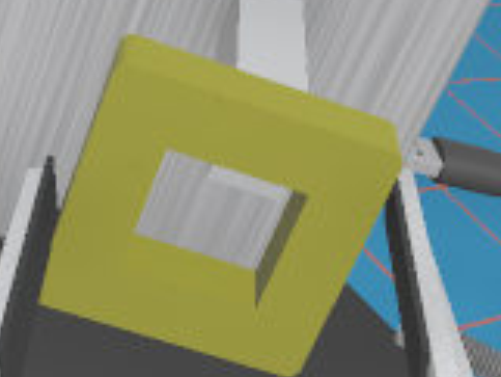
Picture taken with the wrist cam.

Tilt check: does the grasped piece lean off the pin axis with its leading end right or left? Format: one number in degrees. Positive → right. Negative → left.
0
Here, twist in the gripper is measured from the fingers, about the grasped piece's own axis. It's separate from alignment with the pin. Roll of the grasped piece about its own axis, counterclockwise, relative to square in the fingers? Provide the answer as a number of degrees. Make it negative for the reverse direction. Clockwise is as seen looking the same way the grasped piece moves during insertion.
-21
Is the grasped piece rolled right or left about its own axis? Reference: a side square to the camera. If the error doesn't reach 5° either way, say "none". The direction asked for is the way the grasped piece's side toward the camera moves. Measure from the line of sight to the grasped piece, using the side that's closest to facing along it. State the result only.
Right
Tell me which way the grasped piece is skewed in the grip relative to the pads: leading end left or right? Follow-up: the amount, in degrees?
0°
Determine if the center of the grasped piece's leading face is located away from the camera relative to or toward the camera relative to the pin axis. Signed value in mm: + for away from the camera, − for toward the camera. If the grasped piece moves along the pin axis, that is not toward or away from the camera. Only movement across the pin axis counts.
2
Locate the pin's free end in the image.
[258, 158]
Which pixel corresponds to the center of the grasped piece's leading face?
[214, 195]
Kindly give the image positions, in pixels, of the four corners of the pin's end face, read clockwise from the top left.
[235, 112], [311, 138], [280, 201], [206, 177]
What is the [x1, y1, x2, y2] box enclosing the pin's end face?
[206, 112, 311, 201]
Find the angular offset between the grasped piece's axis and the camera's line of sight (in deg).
32
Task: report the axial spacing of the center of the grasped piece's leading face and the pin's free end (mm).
8
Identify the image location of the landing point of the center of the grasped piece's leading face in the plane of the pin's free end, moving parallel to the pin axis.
[216, 166]
